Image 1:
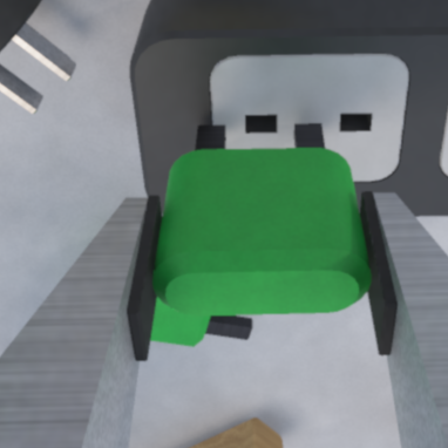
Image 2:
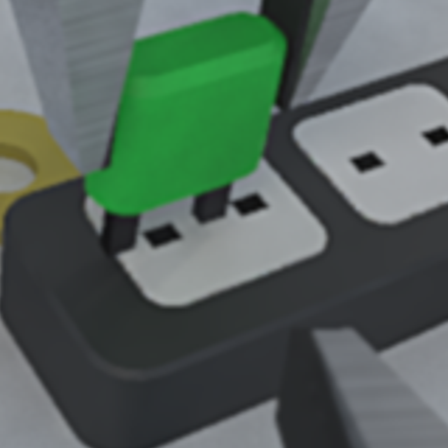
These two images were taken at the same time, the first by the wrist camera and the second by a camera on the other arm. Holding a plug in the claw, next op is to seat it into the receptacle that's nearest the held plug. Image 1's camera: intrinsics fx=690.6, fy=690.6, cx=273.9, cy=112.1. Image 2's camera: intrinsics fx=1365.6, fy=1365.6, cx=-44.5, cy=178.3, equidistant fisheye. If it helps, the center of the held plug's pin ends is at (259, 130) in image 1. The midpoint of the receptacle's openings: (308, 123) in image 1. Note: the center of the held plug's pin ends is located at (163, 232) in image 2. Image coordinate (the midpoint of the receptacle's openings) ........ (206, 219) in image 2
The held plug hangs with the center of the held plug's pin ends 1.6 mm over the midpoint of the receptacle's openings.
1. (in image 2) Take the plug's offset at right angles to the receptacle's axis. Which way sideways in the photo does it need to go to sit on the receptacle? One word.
right
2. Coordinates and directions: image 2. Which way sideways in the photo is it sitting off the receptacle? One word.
left
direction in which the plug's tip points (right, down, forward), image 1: [-0.03, -0.55, 0.84]
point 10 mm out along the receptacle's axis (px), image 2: (213, 185)
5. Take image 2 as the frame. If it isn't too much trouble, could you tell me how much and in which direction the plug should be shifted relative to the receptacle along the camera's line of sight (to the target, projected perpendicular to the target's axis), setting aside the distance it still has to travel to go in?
7.7 mm away from the camera
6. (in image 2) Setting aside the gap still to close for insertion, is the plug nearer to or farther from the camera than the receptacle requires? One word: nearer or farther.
nearer
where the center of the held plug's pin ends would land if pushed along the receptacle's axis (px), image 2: (162, 237)
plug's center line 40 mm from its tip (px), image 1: (261, 255)
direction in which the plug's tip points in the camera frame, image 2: [-0.02, 0.72, 0.69]
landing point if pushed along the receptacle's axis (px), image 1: (259, 126)
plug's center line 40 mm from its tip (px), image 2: (189, 82)
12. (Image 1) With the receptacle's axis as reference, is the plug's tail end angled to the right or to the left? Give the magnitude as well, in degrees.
0°
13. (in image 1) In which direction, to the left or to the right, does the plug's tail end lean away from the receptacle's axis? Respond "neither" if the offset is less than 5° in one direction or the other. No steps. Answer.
neither
